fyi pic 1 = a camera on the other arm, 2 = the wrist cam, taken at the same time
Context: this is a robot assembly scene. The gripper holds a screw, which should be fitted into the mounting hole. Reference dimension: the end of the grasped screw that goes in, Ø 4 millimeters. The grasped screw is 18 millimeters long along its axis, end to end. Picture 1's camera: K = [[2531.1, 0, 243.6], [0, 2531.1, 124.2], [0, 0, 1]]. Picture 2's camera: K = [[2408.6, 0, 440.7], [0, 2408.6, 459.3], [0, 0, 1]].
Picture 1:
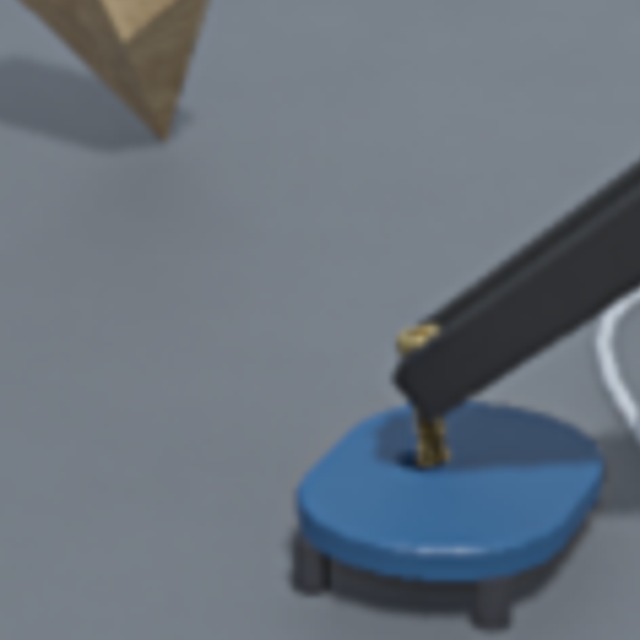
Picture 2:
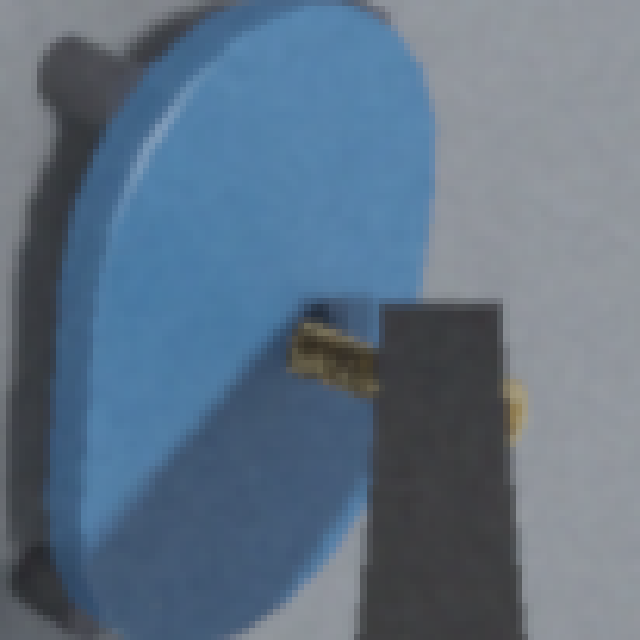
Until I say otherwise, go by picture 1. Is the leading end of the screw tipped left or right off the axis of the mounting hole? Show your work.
Leading end at [435, 461]
10 mm back along its center line: [426, 389]
If it were straight, that would be at [438, 389]
The difference has a component of 12.1 px left
At about 7.77 px/mm, that's 12.1 / 7.77 = 1.6 mm
Its back end leans asin(1.6 / 10) = 9° that way, so its leading end points right
Answer: Right
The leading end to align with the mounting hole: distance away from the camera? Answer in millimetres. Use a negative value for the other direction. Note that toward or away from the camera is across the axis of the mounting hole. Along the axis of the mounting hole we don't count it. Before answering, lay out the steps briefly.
Picture 1: leading end at [435, 461], mounting hole at [417, 460]
Picture 2: leading end at [299, 347], mounting hole at [317, 339]
Let g be the gap along the axis, d the offset away from picture 1's camera, and s the offset to the right in picture 1
s ≈ 2.2 mm
In picture 1 it looks 0.0 mm out along the axis: 0.92 g + 0.39 d = 0.0
In picture 2 it looks 1.1 mm across the axis (down is positive): 0.64 d + 0.77 s = 1.1
Solving: g = 0.4 mm, d = -0.9 mm
Answer: 0.9
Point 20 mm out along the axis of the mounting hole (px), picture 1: [423, 315]
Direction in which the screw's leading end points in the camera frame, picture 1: [0.13, 0.96, 0.23]
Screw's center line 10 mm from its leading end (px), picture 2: [416, 389]
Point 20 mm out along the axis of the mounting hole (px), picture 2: [529, 446]
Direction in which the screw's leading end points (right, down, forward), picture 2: [-0.85, -0.32, 0.42]
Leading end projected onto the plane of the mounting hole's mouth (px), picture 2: [295, 345]
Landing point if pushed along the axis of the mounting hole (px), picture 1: [435, 464]
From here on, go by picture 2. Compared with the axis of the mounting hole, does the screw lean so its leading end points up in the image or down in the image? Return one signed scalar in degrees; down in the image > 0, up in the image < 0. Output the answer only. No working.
6
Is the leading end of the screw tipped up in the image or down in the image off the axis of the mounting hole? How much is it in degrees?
Down, 6°
